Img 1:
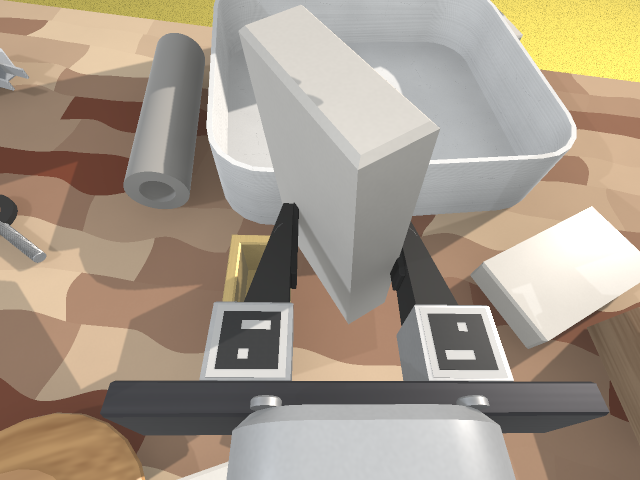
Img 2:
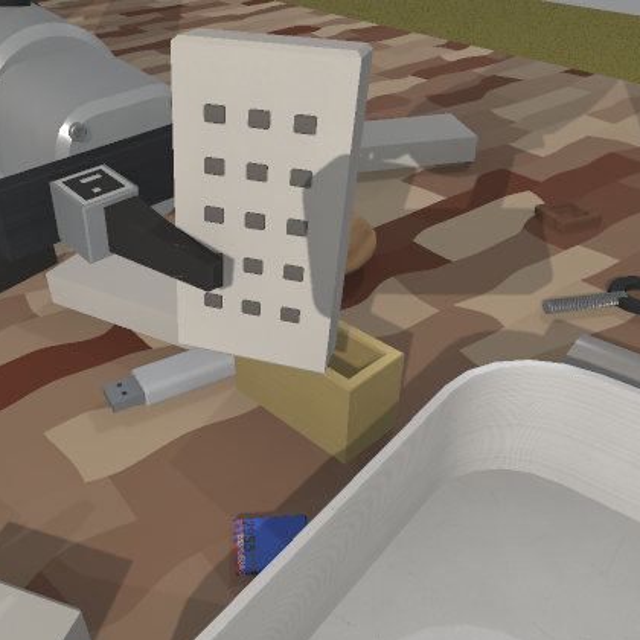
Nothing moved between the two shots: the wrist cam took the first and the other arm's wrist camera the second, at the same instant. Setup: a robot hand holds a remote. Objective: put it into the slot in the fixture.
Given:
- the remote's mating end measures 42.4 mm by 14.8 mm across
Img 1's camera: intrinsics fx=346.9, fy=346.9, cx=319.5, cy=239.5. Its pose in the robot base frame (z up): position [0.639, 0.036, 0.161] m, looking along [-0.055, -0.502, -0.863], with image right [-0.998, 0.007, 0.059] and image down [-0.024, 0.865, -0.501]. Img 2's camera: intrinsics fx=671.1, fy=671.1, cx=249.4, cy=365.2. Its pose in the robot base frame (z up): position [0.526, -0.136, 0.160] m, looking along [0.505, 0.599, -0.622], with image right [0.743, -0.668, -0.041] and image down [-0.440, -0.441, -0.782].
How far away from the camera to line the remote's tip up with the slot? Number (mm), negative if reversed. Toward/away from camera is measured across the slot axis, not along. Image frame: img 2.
24.6
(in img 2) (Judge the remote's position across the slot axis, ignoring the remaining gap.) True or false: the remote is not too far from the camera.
True
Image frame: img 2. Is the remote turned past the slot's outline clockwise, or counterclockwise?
counterclockwise
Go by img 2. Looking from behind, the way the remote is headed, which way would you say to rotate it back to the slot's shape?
Clockwise.
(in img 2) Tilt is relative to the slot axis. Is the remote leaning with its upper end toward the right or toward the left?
Its upper end is leaning toward the right.
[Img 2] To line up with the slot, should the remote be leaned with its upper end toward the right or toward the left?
Its upper end should be leaned toward the left.
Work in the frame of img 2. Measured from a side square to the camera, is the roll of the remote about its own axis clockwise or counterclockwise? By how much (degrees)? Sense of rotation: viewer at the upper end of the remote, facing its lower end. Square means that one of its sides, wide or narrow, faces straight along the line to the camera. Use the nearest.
clockwise, 16°
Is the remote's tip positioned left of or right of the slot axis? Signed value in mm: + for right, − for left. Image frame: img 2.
-17.4
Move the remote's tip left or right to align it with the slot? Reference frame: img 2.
right
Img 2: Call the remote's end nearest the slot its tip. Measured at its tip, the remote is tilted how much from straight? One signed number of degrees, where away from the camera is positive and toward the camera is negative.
-5°
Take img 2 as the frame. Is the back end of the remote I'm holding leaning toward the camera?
No.
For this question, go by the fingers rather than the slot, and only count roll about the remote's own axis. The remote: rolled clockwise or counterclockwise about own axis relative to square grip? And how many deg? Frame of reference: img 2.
counterclockwise, 30°
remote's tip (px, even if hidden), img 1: (334, 266)
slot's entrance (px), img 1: (256, 292)
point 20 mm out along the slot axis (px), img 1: (250, 271)
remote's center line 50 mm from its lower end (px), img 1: (330, 180)
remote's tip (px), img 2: (257, 348)
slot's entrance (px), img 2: (314, 335)
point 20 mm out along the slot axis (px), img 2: (315, 282)
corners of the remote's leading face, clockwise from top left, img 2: (200, 324), (330, 350), (320, 373), (184, 345)
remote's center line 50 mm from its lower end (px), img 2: (265, 175)
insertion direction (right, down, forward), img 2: [0.04, 0.78, 0.62]
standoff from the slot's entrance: 13.5 mm
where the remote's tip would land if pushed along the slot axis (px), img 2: (258, 384)
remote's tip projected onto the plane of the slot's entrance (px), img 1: (331, 281)
